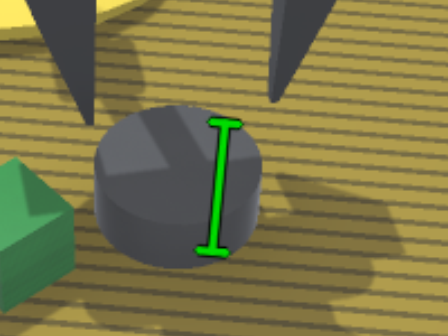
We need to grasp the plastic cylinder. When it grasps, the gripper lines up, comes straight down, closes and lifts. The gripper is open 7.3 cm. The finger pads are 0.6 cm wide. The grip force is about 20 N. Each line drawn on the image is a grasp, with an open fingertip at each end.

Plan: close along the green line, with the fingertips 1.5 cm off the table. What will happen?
It's held firmly, and lifts cleanly.
